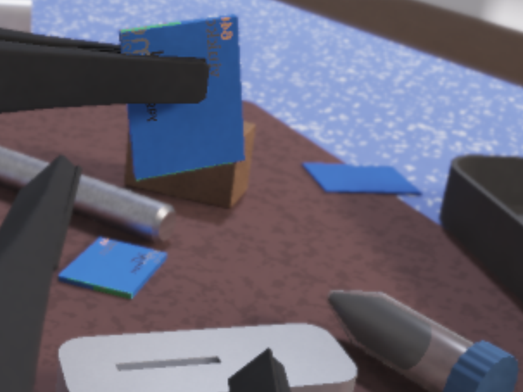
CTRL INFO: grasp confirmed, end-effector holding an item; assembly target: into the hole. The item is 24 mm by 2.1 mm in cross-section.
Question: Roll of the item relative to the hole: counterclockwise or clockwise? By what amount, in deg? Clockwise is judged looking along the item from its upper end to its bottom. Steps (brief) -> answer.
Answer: Across its bottom, its midline runs from (135,178) to (243,159)
Matched to the hole, that would run from (135,178) to (243,158)
So it's rolled about 0°
So: 0°
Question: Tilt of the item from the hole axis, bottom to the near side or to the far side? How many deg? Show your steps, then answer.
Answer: If it were straight, the item would be seen about 70° from end-on
It's seen about 65° from end-on
Its upper end leans 70 - 65 = 5° to the near side, so its bottom points to the far side
So: 5° to the far side
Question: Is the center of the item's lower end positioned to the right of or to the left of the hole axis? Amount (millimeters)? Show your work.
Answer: Bottom at (190,168), hole at (169,363)
Gap along the axis ≈ 48.0 mm
Pushed straight in, it lands at (169,360)
Its miss has a component of 0.4 px left
Scale that way ≈ 4.3 px/mm
Offset = 0.4 / 4.3 = 0.1 mm
So: 0.1 mm left
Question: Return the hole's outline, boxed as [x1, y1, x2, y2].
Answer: [115, 356, 221, 370]
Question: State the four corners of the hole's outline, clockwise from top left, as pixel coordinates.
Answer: (115,363), (217,356), (221,362), (118,370)
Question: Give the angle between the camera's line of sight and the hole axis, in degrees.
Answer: 58
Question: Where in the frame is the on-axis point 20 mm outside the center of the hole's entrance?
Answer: (177,286)
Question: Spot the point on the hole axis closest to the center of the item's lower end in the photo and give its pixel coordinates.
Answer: (190,170)
